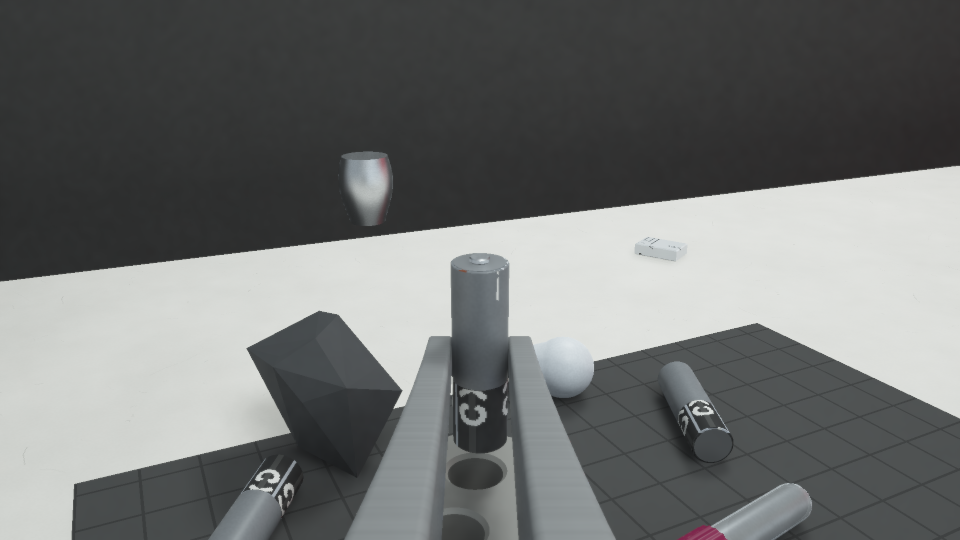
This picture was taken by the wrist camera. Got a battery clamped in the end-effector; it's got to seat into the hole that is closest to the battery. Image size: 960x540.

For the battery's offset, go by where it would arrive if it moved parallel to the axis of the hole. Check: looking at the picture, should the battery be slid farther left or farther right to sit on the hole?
Farther left
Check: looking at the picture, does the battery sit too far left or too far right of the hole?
Too far right
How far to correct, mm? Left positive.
1.3 mm
